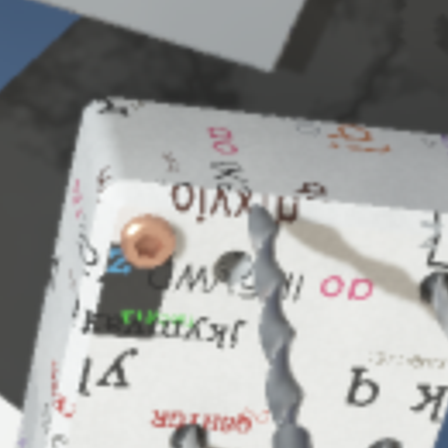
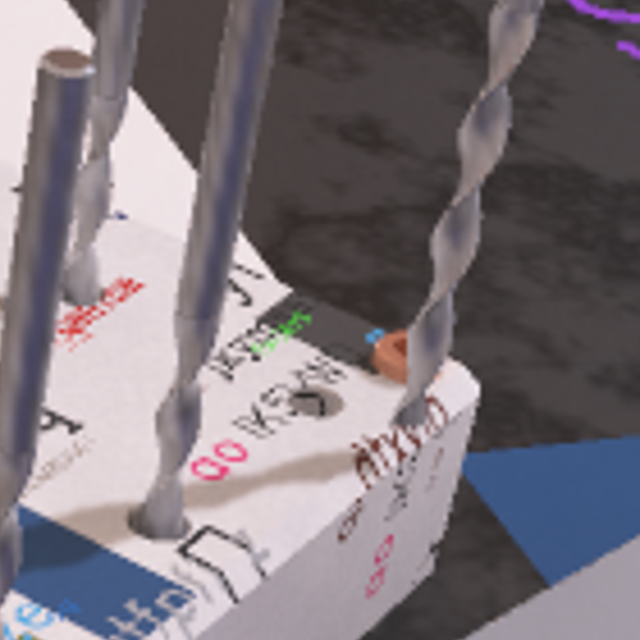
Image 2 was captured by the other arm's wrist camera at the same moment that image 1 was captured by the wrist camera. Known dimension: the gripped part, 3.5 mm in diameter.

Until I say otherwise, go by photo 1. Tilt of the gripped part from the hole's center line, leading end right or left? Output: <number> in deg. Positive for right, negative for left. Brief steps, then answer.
Leading end at (262, 215)
30 mm back along its center line: (286, 404)
If it were straight, that would be at (328, 401)
The difference has a component of 40.6 px left
At about 11.57 px/mm, that's 40.6 / 11.57 = 3.5 mm
Its back end leans asin(3.5 / 30) = 7° that way, so its leading end points right
Answer: 7

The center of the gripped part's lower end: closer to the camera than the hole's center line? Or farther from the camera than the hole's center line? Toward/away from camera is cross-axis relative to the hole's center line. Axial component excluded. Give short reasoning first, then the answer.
Photo 1: leading end at (262, 215), hole at (234, 269)
Photo 2: leading end at (407, 422), hole at (313, 400)
Let g be the gap along the axis, d the offset away from photo 1's camera, and s the offset to the right in photo 1
s ≈ 4.6 mm
In photo 1 it looks -4.5 mm out along the axis: 0.59 g + 0.81 d - 0.02 s = -4.5
In photo 2 it looks -0.2 mm out along the axis: 0.85 g - 0.04 d - 0.53 s = -0.2
Solving: g = 2.3 mm, d = -7.1 mm
Answer: closer
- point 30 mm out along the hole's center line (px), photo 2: (387, 65)
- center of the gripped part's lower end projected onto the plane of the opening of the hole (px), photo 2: (401, 446)
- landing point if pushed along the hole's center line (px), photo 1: (258, 203)
